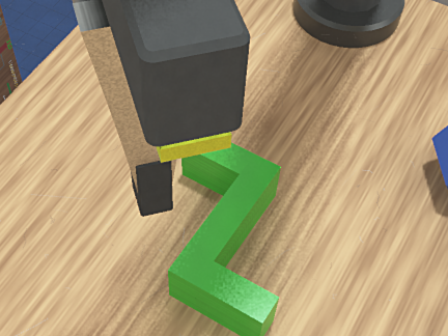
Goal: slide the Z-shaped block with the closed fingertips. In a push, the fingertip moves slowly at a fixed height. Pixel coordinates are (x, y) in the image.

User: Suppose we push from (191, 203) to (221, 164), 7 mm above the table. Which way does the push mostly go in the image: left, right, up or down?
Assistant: up

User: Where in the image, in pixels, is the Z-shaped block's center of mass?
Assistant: (225, 229)

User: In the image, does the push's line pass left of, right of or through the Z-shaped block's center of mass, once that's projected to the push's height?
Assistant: Left of it

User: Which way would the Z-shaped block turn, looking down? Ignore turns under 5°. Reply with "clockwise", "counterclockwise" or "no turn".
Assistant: clockwise
